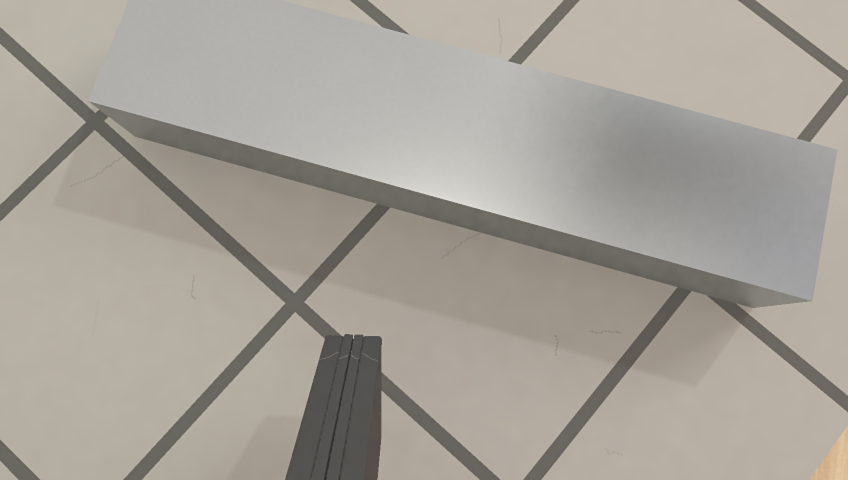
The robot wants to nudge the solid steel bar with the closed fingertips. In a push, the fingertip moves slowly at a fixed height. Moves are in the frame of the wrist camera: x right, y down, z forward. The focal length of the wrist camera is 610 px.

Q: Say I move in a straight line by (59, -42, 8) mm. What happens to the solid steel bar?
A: It slides, and turns counterclockwise by about 25° (seen from above).
